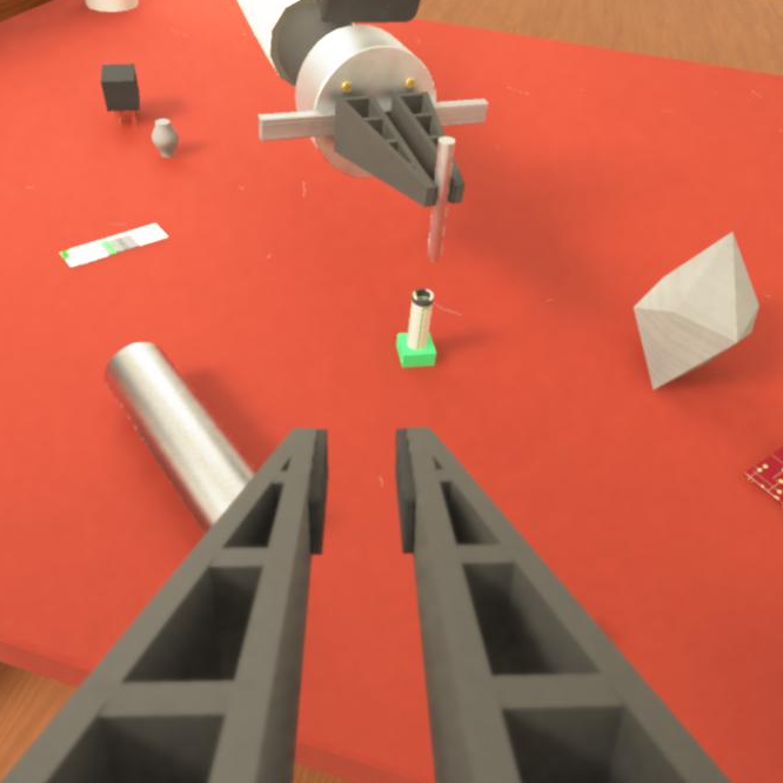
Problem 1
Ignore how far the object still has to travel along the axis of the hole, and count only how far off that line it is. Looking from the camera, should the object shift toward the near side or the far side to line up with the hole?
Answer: Far side
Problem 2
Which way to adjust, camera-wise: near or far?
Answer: Far.
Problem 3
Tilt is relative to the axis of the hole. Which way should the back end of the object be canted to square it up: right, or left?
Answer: It should be canted right.
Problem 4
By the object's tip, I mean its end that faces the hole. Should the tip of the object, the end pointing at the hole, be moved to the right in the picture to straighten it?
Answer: No
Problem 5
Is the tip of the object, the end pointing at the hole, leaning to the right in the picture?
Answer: Yes
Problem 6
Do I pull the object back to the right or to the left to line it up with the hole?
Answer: left
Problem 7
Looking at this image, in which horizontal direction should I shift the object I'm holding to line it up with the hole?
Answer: To the left.
